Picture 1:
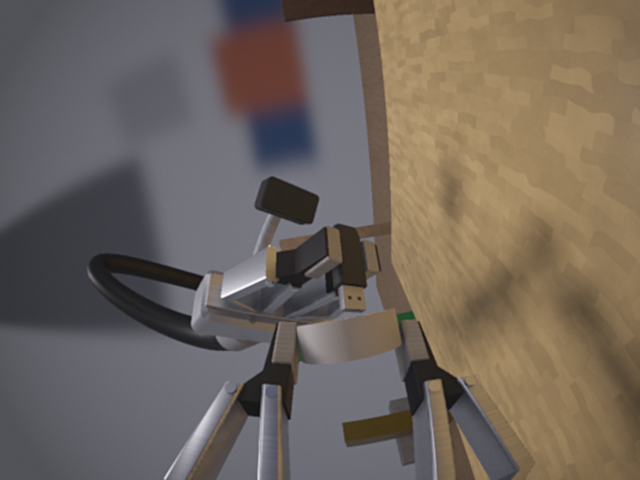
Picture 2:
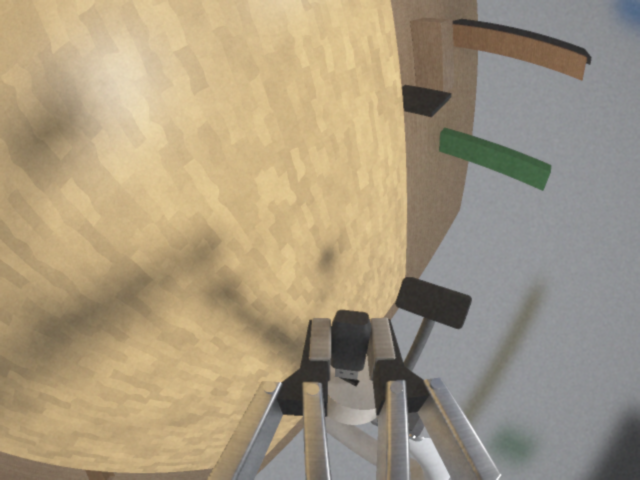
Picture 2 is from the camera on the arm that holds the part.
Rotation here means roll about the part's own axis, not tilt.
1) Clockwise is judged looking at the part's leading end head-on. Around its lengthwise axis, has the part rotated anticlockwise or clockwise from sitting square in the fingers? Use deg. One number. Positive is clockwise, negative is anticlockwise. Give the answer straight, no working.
-9
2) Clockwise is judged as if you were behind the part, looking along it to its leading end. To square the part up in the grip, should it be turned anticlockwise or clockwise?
Anticlockwise
